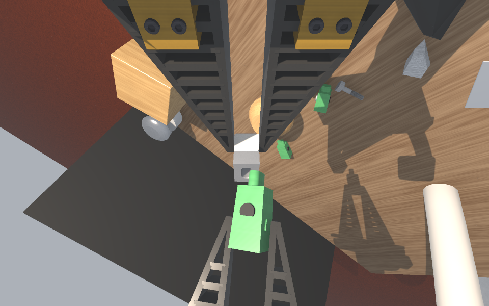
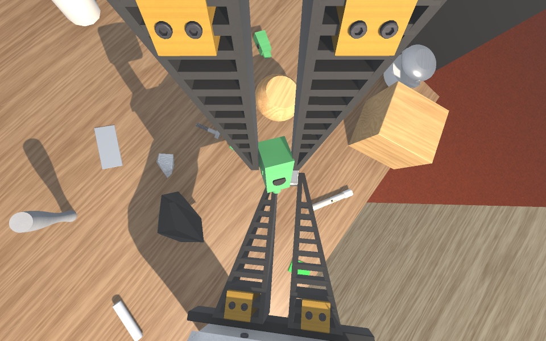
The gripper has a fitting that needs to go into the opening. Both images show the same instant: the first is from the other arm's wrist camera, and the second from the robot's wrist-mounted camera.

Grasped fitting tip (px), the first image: x=257, y=172
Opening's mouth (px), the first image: x=246, y=173
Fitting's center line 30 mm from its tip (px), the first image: x=252, y=230
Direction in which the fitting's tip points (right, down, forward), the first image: [0.11, -0.96, 0.25]
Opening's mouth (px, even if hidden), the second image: x=286, y=165
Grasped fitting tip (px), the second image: x=274, y=185
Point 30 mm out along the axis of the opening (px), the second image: x=282, y=154
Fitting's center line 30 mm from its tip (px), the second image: x=275, y=160
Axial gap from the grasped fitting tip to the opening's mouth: 9 mm
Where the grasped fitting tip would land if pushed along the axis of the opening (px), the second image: x=276, y=187
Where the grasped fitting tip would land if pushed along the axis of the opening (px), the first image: x=257, y=159
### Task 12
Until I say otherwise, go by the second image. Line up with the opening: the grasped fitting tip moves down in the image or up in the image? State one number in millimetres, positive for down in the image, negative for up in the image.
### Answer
-15
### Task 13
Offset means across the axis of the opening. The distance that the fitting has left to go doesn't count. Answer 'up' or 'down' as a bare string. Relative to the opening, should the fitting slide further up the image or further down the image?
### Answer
up
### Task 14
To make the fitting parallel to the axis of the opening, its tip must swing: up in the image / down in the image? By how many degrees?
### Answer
Up, 20°
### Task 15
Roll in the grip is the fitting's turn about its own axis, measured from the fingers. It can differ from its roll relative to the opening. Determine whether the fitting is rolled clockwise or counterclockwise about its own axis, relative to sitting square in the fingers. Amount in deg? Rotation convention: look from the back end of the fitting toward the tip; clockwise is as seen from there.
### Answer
Counterclockwise, 17°
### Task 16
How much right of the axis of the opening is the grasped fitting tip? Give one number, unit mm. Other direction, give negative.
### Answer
-7
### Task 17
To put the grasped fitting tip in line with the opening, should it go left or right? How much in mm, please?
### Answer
Right, 7 mm
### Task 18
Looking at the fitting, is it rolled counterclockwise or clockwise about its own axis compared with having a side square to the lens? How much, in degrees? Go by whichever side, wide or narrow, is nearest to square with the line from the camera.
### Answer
Counterclockwise, 17°
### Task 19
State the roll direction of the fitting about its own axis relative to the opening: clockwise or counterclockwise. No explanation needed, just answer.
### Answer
Counterclockwise
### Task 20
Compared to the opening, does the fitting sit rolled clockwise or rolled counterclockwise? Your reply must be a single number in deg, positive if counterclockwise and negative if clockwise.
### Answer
22
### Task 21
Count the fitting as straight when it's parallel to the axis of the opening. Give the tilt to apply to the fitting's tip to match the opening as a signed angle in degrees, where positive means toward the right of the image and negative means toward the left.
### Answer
+7°
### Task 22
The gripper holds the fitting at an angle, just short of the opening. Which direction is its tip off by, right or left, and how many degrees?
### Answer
Left, 7 degrees
